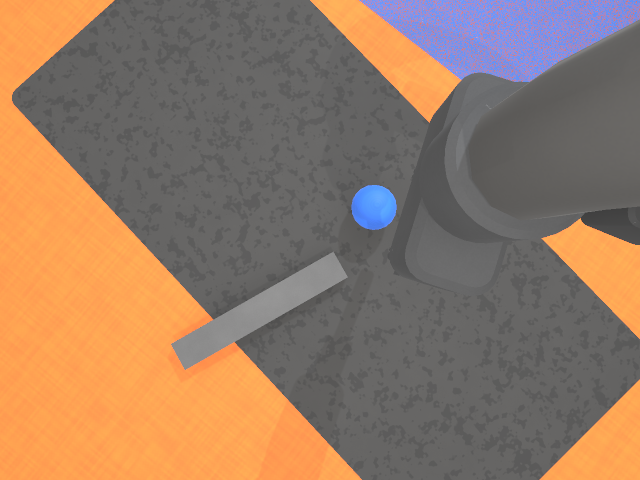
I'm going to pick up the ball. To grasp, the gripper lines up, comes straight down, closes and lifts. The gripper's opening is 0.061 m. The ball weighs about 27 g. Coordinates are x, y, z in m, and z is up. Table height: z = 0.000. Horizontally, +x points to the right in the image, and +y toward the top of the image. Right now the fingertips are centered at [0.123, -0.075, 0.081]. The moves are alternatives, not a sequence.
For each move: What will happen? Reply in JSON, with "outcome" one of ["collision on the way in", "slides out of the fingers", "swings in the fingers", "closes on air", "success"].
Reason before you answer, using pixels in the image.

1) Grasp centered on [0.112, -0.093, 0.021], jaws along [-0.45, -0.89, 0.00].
Open fingertips: [369, 267] and [397, 212]
Their height above the table: 0.021 m
Way in: a finger hits the ball at [394, 207].
Answer: {"outcome": "collision on the way in"}

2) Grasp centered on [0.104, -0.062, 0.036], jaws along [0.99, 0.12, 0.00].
Open fingertips: [345, 209] and [408, 202]
Their height above the table: 0.036 m
Way in: clear.
The fingers overlap it by 0.008 m from their tips.
They meet a corner or a slope.
That's too steep for friction to hold.
Answer: {"outcome": "slides out of the fingers"}
